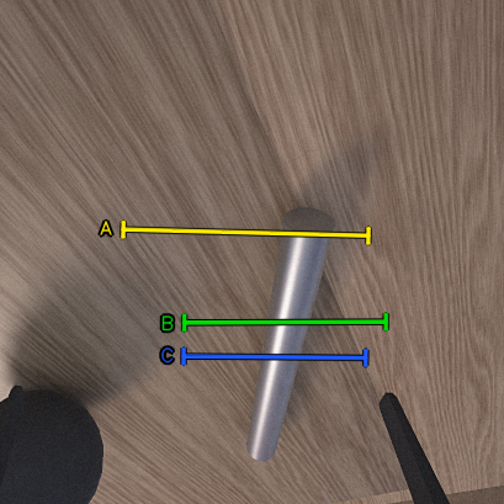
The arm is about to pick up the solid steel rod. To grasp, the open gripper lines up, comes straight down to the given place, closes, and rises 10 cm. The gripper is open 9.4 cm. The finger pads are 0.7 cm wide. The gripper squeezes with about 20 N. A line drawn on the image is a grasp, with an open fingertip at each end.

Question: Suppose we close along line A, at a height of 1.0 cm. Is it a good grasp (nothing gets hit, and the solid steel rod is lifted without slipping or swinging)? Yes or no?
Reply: No
